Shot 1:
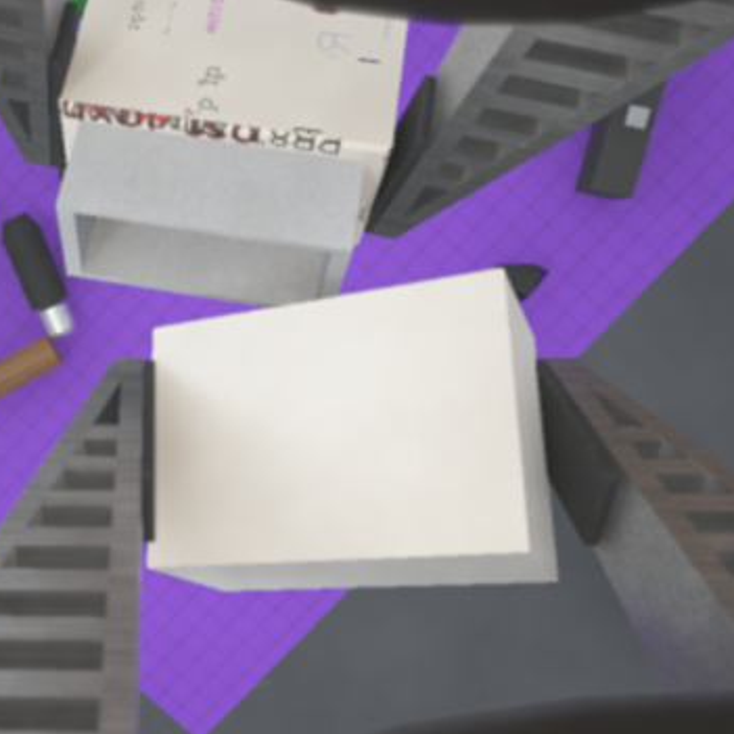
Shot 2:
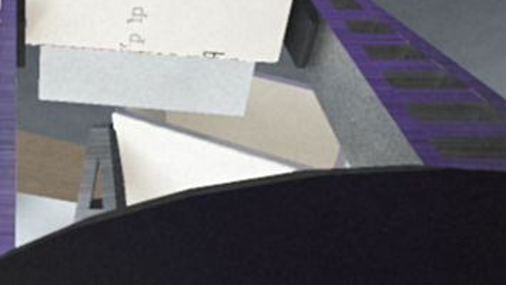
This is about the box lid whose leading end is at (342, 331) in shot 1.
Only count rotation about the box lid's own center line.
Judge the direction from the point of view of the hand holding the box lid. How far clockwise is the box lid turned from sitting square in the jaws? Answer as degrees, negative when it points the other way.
-27
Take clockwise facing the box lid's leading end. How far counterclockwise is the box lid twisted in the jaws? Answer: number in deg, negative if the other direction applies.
-27
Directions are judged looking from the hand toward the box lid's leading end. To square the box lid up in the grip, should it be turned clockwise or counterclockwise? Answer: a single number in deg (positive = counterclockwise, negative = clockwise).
-27
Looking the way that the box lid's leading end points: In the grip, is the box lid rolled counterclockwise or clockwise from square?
Counterclockwise
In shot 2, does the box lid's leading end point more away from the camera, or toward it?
Toward
